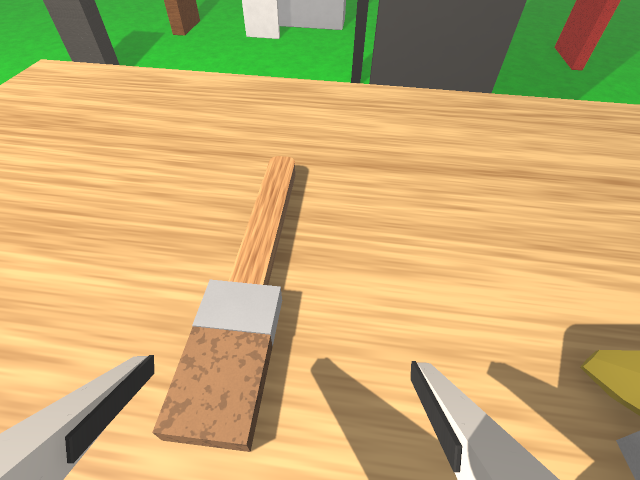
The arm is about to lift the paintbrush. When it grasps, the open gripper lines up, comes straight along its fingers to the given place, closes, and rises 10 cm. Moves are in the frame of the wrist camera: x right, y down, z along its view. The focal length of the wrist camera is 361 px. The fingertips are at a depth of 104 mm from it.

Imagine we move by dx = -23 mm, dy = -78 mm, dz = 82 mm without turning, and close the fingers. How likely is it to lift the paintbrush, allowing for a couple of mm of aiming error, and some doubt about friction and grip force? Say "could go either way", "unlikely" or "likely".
unlikely

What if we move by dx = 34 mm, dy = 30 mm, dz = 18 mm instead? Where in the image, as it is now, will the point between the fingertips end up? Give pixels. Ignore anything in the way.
(387, 435)

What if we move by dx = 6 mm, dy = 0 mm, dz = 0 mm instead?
(303, 366)

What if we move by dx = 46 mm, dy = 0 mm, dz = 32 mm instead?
(412, 337)

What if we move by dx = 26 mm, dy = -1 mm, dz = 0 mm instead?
(374, 364)

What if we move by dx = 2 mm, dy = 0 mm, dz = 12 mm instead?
(292, 353)

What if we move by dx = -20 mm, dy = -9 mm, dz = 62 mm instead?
(252, 299)
